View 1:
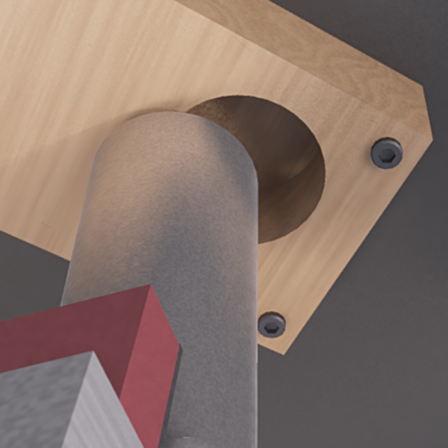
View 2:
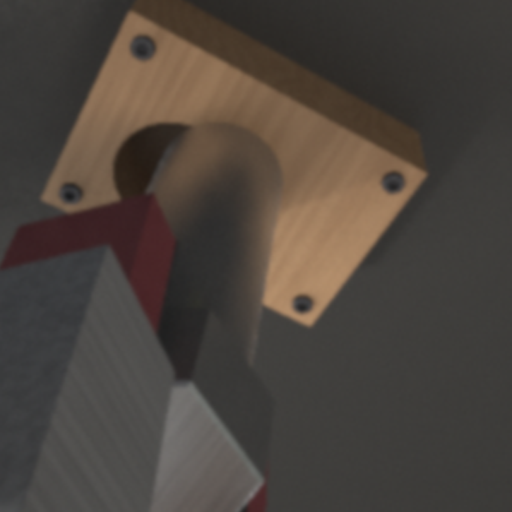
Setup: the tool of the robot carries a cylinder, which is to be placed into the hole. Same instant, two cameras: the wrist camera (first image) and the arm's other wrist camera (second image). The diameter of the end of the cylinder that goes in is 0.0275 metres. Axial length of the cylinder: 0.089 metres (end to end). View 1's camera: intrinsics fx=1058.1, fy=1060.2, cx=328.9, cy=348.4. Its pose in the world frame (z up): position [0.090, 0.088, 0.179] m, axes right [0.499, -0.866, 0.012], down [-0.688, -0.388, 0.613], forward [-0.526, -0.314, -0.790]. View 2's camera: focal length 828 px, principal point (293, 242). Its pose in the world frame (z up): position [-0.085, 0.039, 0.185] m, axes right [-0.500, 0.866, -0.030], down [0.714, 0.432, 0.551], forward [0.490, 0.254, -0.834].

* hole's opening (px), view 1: (241, 173)
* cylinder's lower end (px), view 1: (175, 185)
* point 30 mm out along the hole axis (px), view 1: (230, 273)
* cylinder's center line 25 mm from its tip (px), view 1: (164, 278)
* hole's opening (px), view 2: (174, 178)
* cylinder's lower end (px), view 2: (221, 180)
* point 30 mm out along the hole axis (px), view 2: (151, 253)
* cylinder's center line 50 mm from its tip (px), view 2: (180, 306)
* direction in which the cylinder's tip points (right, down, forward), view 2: [0.07, -0.50, 0.87]
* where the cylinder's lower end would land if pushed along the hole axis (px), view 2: (222, 175)
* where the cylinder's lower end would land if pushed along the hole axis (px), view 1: (176, 179)
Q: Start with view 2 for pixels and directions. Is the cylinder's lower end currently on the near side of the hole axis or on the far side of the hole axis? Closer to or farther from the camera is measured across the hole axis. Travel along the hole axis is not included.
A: near side
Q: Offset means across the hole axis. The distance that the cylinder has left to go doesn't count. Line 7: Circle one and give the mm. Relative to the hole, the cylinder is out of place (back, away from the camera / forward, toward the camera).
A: Forward, toward the camera, 4 mm
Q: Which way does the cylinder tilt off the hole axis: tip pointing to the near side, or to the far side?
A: far side
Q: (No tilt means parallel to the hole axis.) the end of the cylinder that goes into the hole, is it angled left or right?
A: right
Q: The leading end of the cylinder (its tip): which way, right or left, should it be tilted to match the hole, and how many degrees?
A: Left, 3.0°
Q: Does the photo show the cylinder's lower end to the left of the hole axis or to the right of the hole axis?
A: right
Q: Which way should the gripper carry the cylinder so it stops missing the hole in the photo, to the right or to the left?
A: It should carry it to the left.
